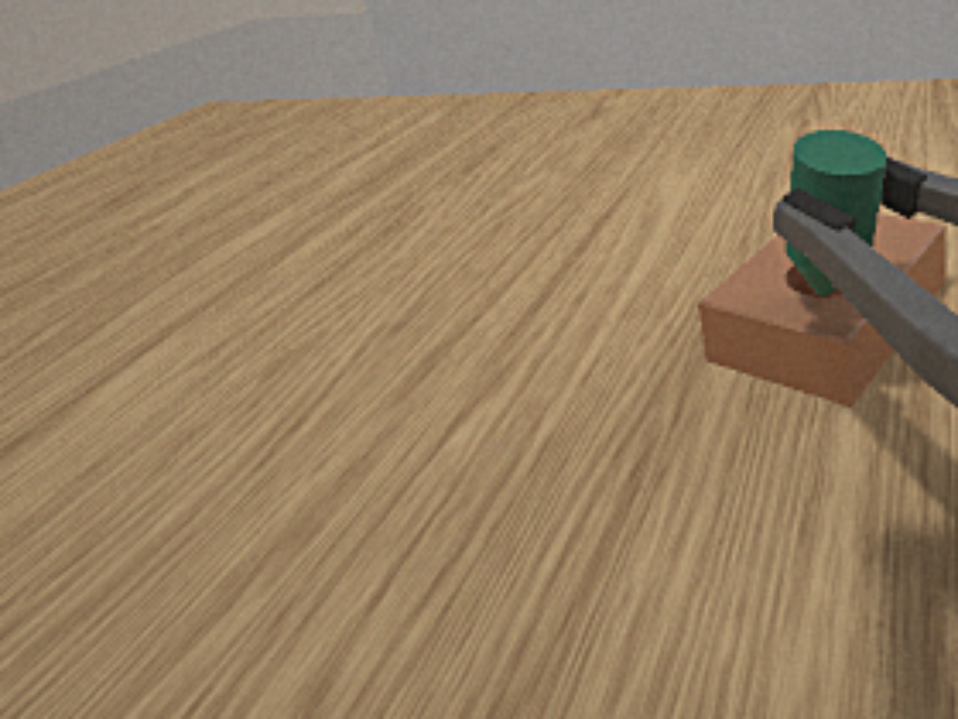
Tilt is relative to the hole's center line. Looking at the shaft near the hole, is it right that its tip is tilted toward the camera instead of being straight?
No
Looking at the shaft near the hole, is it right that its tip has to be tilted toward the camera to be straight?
Yes
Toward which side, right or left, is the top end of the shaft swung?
right
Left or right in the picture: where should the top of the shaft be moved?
Left
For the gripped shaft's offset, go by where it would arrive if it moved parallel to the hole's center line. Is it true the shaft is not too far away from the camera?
Yes
